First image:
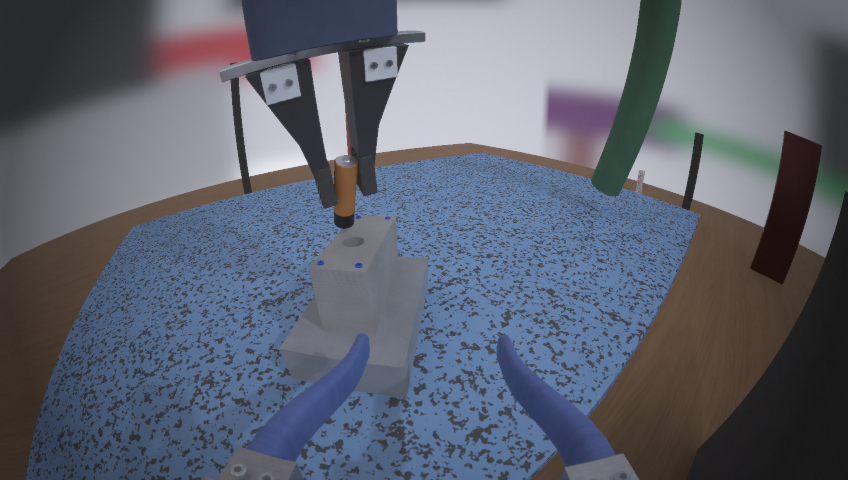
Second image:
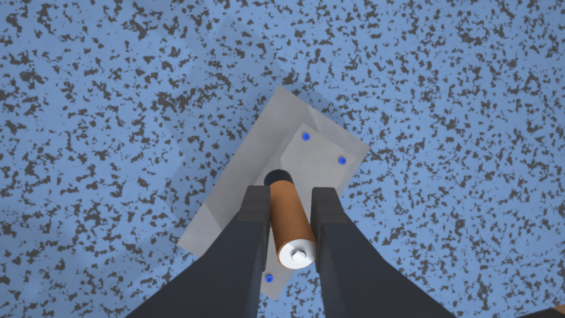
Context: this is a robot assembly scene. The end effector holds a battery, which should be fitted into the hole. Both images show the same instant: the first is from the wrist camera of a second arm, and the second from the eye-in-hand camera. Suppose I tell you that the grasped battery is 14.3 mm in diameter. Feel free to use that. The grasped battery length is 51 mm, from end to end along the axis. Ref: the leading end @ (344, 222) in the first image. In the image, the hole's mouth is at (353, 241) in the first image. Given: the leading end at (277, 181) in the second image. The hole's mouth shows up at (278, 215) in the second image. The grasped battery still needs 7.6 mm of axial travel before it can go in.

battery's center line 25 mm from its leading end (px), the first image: (344, 193)
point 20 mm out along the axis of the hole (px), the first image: (349, 213)
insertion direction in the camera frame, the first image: [0.01, 0.90, 0.43]
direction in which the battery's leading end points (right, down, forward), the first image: [-0.19, 0.69, 0.70]
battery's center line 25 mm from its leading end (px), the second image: (286, 210)
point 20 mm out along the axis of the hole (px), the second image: (283, 225)
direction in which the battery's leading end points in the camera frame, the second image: [-0.15, -0.41, 0.90]
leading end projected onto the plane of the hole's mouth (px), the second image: (276, 180)
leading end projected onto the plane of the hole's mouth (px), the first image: (345, 232)
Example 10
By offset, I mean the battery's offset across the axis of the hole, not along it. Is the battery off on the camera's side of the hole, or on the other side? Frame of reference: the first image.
the other side
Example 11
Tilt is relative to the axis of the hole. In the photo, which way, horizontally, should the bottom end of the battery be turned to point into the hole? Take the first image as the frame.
Right
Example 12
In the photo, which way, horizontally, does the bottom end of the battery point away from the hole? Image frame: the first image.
Left
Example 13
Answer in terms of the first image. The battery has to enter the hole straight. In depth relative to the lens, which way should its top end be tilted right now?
Away from the lens
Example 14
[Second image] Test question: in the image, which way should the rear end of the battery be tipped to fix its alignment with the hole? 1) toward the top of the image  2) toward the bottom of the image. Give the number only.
1
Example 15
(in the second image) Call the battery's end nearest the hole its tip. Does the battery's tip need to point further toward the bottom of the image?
Yes
